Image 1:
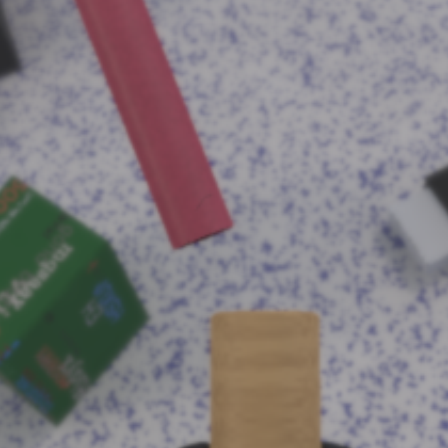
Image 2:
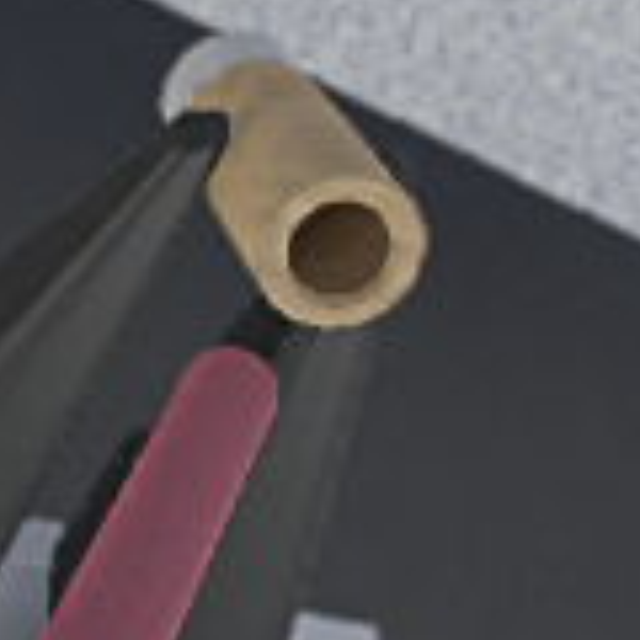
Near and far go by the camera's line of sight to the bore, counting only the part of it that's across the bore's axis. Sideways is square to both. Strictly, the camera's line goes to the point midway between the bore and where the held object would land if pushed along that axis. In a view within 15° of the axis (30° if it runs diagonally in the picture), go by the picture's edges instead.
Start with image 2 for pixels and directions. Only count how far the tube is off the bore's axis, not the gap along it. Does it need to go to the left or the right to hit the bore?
right
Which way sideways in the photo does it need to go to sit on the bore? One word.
right
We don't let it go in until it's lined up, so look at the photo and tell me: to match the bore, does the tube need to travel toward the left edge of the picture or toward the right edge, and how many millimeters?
Toward the right edge, 11.4 mm
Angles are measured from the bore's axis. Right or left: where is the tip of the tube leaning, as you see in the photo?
right
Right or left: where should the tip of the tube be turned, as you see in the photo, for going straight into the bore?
left
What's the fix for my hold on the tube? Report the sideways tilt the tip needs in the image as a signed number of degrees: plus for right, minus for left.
-17°
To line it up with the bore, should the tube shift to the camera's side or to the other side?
the camera's side
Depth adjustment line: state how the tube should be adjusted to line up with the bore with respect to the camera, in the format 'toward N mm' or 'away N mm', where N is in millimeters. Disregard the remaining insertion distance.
toward 1.7 mm
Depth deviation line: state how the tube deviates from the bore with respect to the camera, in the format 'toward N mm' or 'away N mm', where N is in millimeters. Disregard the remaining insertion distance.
away 1.7 mm
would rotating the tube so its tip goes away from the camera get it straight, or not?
no
